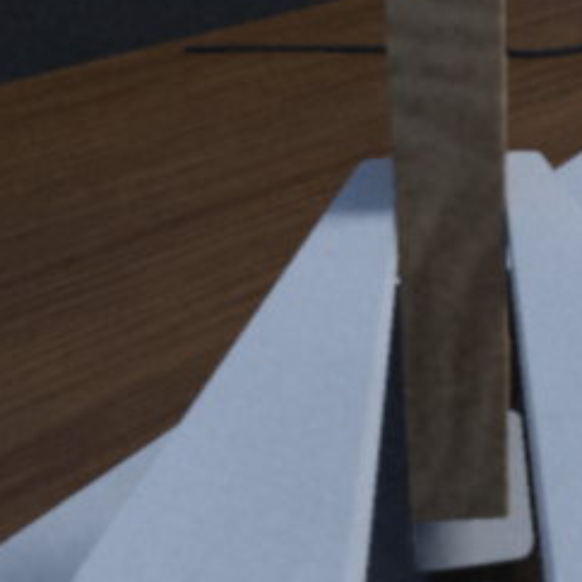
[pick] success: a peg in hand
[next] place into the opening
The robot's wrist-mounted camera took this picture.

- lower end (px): (460, 456)
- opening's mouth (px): (470, 474)
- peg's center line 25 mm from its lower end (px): (455, 314)
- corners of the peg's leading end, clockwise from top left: (424, 403), (495, 399), (503, 519), (417, 524)
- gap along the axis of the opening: 3.7 mm
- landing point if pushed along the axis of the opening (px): (463, 475)
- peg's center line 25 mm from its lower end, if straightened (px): (436, 316)
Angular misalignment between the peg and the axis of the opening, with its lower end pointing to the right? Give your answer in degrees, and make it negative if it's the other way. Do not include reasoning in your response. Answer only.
-6
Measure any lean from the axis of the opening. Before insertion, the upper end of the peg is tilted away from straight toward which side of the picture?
Right
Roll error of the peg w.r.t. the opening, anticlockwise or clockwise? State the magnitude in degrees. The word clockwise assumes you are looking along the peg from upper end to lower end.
0 degrees
